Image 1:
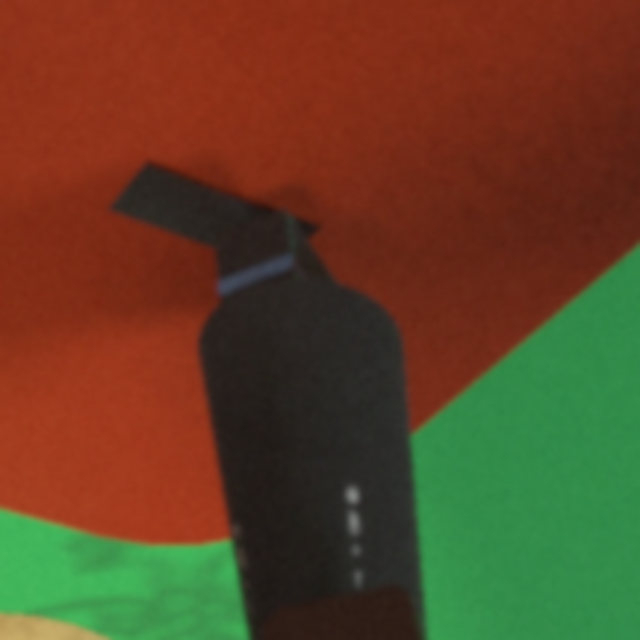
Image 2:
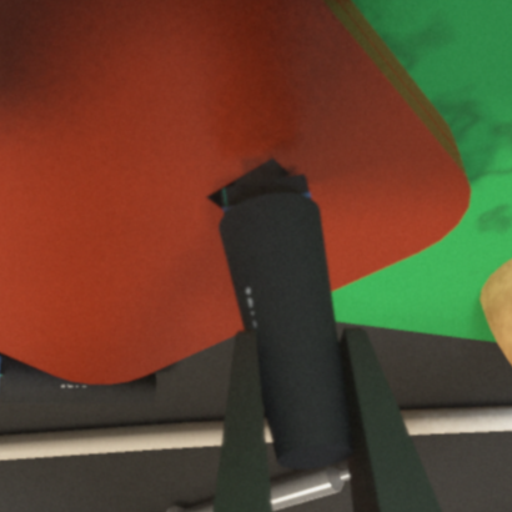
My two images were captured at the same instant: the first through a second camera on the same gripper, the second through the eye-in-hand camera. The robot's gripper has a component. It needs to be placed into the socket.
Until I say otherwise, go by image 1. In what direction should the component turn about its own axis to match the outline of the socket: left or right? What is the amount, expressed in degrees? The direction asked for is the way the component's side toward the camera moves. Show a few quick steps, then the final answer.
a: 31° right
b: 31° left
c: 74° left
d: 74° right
Across its leading end, its midline runs from (258, 287) to (324, 262)
Matched to the socket, that would run from (270, 295) to (312, 254)
So it's rolled about 31° right
Answer: b
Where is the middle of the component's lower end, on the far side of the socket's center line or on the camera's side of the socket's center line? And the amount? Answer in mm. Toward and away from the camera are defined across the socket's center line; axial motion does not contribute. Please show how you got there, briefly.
Image 1: leading end at (291, 274), socket at (215, 218)
Image 2: leading end at (263, 190), socket at (247, 185)
Let g be the gap along the axis, d the offset away from image 1's camera, and s the offset to the right in image 1
s ≈ 4.2 mm
In image 1 it looks 3.8 mm out along the axis: 0.74 g + 0.67 d - 0.02 s = 3.8
In image 2 it looks 2.2 mm across the axis (right is positive): 0.93 d + 0.36 s = 2.2
Solving: g = 4.6 mm, d = 0.7 mm
Answer: Far side, 0.7 mm
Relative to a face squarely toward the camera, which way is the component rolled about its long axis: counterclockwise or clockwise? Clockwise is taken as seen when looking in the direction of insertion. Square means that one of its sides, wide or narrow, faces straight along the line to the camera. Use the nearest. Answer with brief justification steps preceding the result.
Across its leading end, its midline runs from (258, 287) to (324, 262)
Square to the camera, that would run from (255, 280) to (326, 269)
So it's rolled about 19° counterclockwise
Answer: Counterclockwise
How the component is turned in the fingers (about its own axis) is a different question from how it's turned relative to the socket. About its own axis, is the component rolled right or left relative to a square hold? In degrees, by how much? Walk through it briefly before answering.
Across its leading end, its midline runs from (258, 287) to (324, 262)
Square in the fingers, that would run from (256, 284) to (325, 265)
So it's rolled about 8° left
Answer: Left, 8°
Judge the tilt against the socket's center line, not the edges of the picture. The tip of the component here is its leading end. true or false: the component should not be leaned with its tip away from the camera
false
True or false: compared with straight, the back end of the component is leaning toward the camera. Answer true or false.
false
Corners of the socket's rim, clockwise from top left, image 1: (147, 159), (322, 226), (278, 272), (106, 209)
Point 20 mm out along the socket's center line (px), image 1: (238, 488)
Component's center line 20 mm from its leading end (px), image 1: (328, 564)
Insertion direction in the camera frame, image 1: [-0.02, -0.86, 0.51]
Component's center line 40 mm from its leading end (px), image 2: (313, 448)
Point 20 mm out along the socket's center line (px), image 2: (260, 294)
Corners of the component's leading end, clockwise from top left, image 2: (222, 188), (303, 173), (303, 193), (225, 207)
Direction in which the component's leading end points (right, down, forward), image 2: [-0.08, -0.84, 0.54]
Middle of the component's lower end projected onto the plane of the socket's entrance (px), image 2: (260, 167)
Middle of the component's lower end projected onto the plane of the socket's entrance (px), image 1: (284, 217)
